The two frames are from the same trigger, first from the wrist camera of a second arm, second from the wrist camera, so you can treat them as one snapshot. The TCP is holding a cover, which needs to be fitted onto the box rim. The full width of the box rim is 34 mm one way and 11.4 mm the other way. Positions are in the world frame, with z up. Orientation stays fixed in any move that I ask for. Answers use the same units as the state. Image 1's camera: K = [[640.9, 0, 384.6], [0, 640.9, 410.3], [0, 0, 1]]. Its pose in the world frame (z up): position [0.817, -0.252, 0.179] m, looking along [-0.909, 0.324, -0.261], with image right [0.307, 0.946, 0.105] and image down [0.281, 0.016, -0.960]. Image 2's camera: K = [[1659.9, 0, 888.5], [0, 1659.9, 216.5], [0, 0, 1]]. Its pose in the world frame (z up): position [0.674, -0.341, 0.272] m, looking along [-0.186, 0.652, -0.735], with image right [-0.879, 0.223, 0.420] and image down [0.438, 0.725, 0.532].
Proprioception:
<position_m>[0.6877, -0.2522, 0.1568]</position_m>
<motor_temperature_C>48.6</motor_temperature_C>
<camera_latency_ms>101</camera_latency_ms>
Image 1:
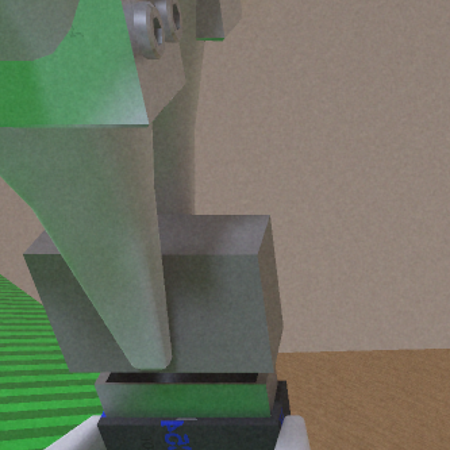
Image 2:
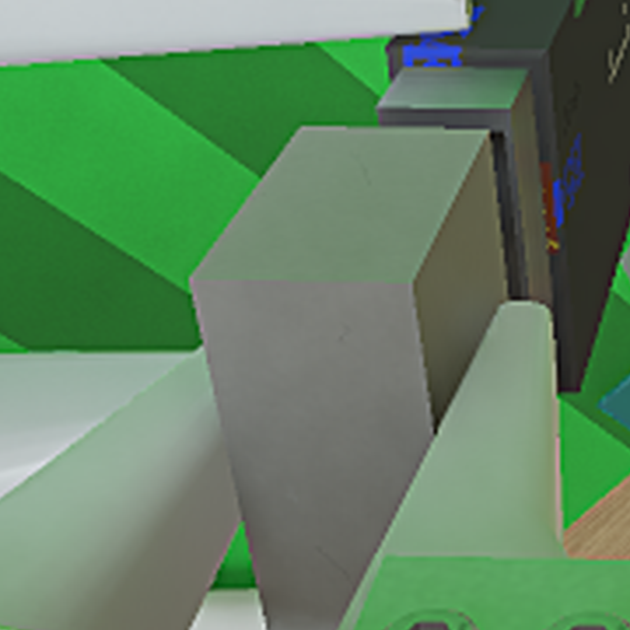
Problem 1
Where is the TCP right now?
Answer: [0.6877, -0.2522, 0.1568]
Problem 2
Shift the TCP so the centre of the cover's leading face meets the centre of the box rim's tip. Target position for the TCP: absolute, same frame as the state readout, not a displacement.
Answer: [0.6832, -0.2511, 0.1523]
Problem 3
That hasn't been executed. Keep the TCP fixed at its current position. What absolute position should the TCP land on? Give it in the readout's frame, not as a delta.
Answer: [0.6877, -0.2522, 0.1568]
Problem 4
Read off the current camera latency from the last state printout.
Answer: 101 ms
